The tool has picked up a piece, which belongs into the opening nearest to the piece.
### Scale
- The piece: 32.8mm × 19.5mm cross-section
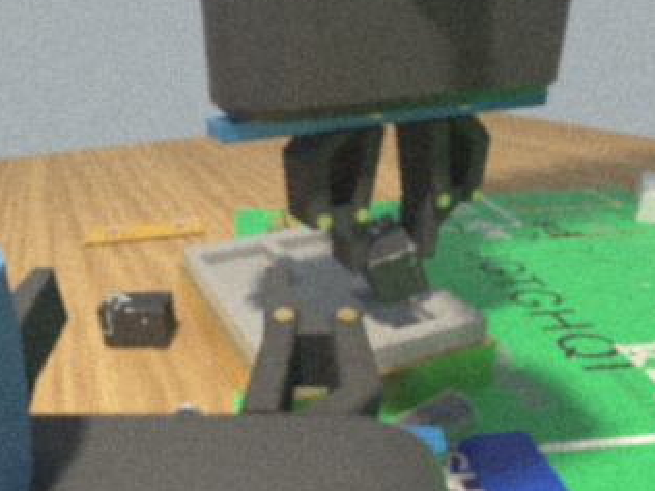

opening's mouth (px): [395, 303]
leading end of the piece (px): [392, 280]
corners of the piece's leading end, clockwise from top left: [361, 271], [400, 255], [427, 290], [383, 308]
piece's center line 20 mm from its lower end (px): [380, 240]
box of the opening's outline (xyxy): [353, 283, 440, 326]
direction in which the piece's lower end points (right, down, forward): [0.35, 0.77, 0.53]
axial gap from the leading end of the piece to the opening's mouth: 14.5 mm
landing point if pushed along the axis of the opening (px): [390, 311]
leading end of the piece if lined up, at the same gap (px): [396, 273]

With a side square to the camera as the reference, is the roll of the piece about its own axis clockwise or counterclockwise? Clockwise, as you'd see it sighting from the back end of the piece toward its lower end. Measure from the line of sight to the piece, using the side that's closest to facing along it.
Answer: counterclockwise

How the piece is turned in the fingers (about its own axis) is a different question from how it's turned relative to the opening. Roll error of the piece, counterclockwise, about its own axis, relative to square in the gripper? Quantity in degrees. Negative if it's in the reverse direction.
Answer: -15

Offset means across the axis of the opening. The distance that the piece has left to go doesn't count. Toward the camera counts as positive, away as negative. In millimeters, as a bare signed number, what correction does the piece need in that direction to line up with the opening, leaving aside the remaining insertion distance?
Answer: -7.3

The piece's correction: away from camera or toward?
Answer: Away from the camera.

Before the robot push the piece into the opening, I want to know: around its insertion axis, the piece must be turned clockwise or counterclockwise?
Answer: Counterclockwise

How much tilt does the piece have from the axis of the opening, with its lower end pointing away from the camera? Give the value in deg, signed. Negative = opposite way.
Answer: 11
